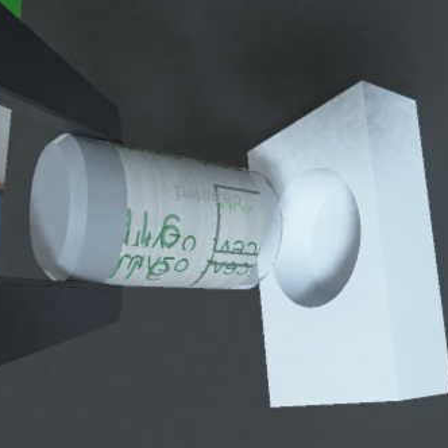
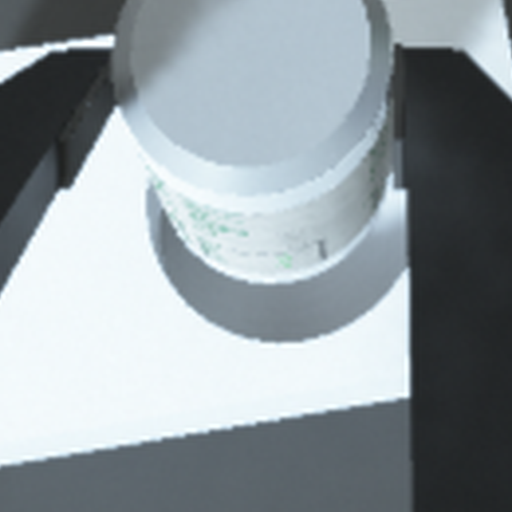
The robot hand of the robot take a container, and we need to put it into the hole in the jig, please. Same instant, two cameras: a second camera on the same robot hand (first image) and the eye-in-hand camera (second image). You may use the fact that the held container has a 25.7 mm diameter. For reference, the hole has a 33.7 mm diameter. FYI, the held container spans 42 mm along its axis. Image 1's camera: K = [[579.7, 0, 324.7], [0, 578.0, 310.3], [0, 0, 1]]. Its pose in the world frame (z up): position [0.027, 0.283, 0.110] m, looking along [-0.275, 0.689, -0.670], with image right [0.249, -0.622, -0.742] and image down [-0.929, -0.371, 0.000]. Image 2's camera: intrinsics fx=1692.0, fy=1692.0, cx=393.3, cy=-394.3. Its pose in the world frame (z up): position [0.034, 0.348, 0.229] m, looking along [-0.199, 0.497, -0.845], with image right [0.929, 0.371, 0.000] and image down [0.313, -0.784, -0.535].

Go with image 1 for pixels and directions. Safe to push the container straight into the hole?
Yes. It's lined up and straight, so guide it straight in.
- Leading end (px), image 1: [252, 231]
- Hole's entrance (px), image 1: [311, 238]
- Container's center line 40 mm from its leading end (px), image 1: [62, 209]
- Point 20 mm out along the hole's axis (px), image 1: [241, 230]
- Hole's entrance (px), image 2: [285, 193]
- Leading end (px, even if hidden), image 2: [276, 164]
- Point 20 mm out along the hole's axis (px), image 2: [276, 149]
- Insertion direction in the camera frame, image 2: [0.00, 0.54, 0.84]
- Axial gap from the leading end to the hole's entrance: 17.9 mm
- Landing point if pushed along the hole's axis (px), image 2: [285, 202]
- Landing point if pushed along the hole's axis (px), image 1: [314, 238]

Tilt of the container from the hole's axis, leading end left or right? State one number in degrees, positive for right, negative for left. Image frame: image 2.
0

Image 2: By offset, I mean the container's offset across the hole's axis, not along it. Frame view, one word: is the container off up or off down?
down

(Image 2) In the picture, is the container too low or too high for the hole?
It's too low in the picture.
